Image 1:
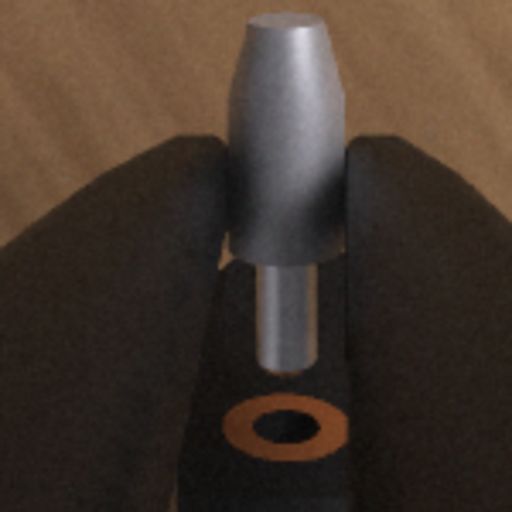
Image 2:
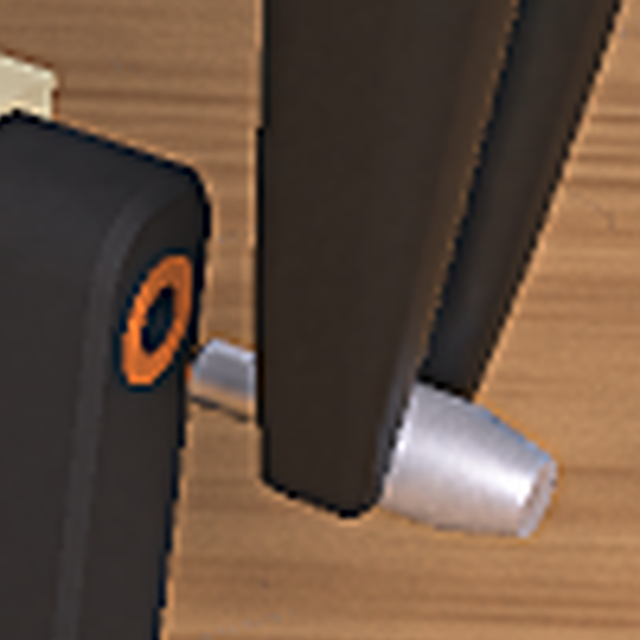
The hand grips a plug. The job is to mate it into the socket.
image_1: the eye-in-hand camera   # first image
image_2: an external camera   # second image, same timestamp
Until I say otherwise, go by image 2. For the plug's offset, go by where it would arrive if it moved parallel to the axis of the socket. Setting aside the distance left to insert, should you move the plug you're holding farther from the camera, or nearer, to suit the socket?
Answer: Nearer
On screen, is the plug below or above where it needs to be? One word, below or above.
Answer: below
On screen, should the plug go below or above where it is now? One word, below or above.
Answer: above
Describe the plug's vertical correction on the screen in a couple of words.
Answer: Move it up
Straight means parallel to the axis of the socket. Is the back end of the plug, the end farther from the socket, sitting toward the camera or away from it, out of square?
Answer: Away from it
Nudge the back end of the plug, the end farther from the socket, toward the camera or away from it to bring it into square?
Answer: Toward the camera
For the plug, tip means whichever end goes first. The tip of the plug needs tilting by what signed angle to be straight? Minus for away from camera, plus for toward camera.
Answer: -3°
